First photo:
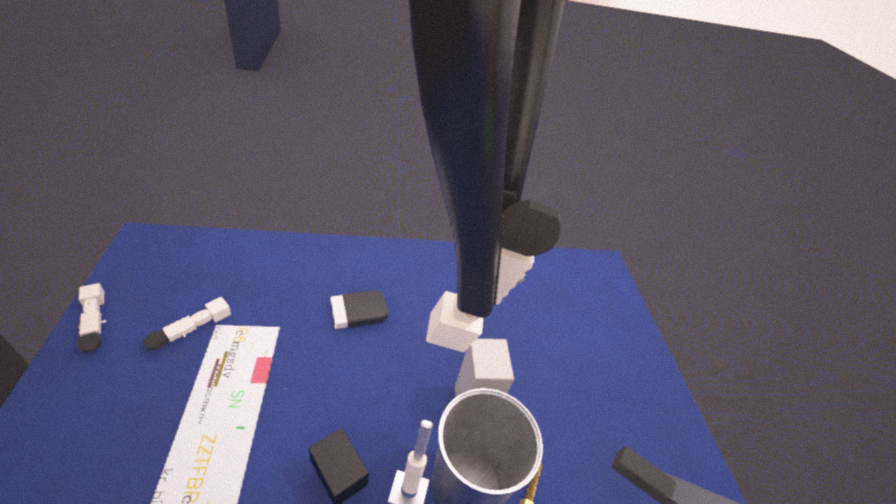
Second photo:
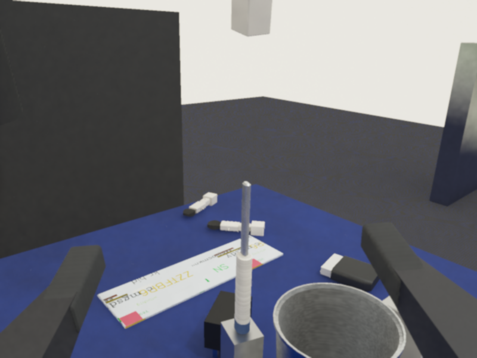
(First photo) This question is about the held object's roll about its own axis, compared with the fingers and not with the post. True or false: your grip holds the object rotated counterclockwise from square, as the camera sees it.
True

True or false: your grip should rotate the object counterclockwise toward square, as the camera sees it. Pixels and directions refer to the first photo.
False

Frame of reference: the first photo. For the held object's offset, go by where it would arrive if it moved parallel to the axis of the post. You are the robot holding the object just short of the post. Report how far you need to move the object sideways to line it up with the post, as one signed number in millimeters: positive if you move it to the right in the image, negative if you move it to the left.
+1.2 mm

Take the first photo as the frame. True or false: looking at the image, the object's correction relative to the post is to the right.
True

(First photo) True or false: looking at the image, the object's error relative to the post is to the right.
False

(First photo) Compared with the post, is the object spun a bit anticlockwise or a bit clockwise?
anticlockwise

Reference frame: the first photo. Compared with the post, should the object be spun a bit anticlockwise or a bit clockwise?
clockwise

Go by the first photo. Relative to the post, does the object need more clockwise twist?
Yes.

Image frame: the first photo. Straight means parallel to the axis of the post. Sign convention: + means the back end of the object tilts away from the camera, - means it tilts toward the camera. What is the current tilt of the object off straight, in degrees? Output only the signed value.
-5

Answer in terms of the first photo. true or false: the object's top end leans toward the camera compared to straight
true

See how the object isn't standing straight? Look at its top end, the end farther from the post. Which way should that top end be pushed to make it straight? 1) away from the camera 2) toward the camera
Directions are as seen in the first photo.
1

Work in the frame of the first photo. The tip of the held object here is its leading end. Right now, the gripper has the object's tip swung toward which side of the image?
Left
